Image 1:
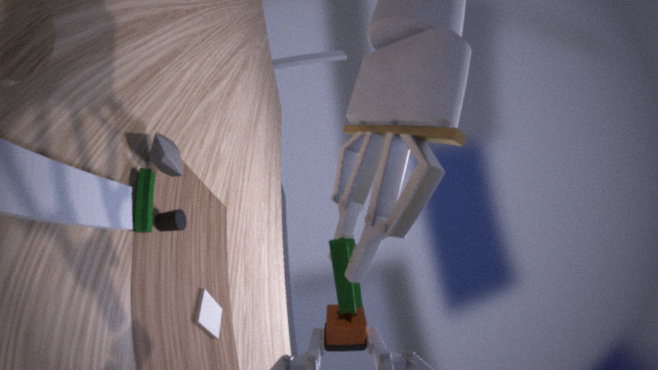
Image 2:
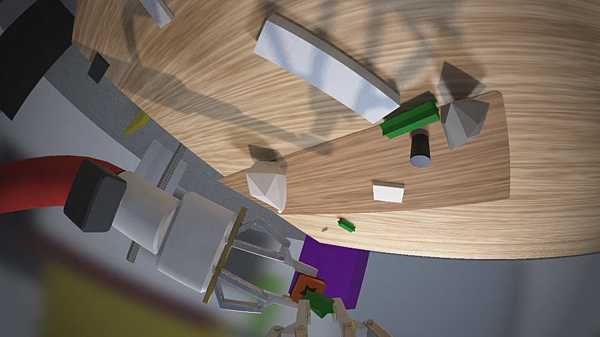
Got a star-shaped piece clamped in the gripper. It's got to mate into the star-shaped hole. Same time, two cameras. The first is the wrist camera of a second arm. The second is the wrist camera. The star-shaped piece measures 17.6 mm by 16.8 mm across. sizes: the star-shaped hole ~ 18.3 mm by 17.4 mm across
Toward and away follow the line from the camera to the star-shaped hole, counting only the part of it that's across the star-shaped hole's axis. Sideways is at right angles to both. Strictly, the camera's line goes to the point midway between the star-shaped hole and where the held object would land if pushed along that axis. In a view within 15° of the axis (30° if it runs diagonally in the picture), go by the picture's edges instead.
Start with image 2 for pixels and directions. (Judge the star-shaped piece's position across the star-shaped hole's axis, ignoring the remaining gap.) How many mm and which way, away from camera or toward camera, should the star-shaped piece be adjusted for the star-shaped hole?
3.3 mm toward the camera.
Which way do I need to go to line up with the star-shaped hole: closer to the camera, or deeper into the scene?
Closer to the camera.
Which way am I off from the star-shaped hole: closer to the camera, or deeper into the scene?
Deeper into the scene.
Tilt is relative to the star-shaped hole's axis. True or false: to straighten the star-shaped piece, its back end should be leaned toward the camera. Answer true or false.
false
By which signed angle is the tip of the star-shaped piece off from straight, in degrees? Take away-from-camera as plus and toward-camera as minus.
+3°
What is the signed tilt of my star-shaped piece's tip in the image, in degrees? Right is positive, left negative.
-9°
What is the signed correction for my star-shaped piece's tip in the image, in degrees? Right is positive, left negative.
9°
